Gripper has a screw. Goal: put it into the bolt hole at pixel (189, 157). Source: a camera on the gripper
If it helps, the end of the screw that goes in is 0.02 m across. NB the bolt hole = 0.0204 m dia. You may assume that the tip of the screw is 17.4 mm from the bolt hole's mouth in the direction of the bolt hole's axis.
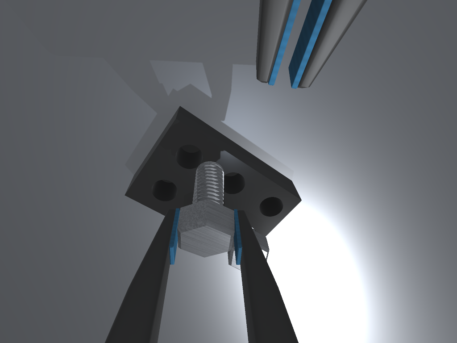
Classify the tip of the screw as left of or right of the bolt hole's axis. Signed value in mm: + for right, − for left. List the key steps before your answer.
Tip at (210, 171), bolt hole at (189, 157)
Gap along the axis ≈ 17.4 mm
Pushed straight in, it lands at (210, 160)
Its miss has a component of 21.0 px right
Scale that way ≈ 1.32 px/mm
Offset = 21.0 / 1.32 = 15.9 mm
So: +15.9
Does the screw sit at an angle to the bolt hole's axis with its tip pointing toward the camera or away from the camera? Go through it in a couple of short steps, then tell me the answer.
Tip at (210, 171)
50 mm back along its center line: (206, 229)
If it were straight, that would be at (210, 213)
The difference has a component of 17.1 px away from the camera
At about 1.4 px/mm, that's 17.1 / 1.4 = 12.2 mm
Its back end leans asin(12.2 / 50) = 14° that way, so its tip points toward the camera
So: toward
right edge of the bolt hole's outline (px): (202, 158)
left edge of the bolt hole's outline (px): (175, 156)
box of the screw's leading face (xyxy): [197, 161, 222, 180]
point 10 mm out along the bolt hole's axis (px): (188, 163)
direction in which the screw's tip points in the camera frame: [0.00, -0.67, 0.74]
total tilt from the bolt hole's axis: 14°
